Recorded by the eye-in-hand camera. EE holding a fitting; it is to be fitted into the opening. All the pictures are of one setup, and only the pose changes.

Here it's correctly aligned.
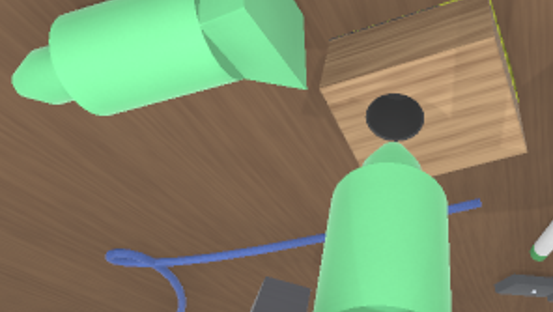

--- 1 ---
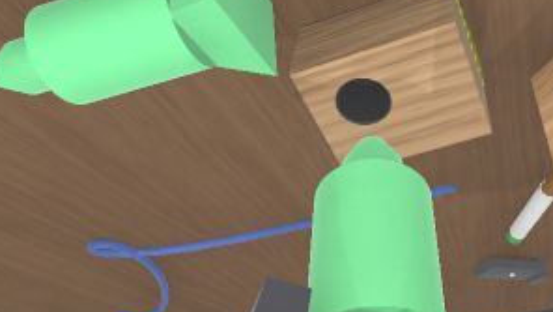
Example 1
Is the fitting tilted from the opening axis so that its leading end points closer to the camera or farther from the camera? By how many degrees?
Closer, 1°
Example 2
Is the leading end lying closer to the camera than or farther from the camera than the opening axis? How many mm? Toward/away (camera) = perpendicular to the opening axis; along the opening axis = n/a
Closer, 3.6 mm
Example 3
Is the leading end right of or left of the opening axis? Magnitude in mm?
Right, 3.2 mm
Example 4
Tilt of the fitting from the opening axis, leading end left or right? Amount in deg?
Left, 3°
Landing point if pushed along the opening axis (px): (374, 93)

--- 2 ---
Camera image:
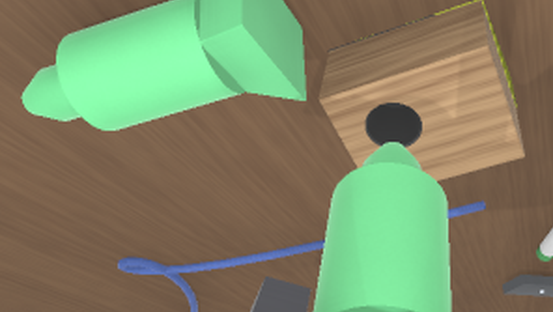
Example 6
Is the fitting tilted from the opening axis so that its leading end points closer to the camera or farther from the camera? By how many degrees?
0°
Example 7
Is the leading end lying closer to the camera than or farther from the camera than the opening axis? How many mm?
Closer, 4.0 mm
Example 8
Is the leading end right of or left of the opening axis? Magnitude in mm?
Right, 0.3 mm
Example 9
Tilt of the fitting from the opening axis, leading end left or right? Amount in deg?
0°
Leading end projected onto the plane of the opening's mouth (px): (395, 115)

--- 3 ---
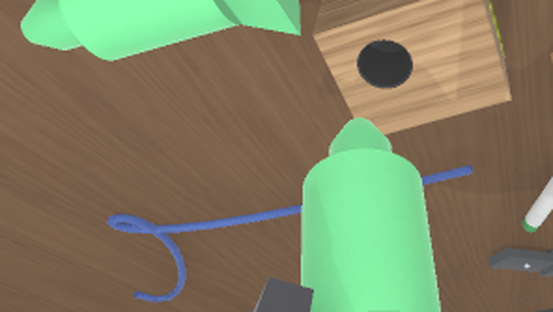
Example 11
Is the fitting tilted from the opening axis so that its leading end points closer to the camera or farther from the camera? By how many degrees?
Closer, 6°
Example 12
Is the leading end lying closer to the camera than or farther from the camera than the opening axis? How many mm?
Closer, 1.3 mm
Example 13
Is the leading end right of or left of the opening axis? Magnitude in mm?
Left, 5.2 mm
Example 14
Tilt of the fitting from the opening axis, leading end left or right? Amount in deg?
Left, 8°
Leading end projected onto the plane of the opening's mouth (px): (368, 58)

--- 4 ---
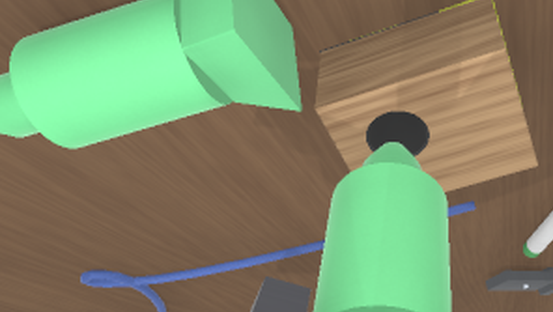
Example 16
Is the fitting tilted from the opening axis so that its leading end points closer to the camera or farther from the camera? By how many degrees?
Farther, 2°
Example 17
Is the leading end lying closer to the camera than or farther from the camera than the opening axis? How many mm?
Farther, 4.0 mm
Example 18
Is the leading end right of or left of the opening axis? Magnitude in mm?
Left, 1.5 mm
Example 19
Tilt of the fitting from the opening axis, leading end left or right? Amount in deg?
Right, 3°
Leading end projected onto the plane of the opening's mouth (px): (392, 148)
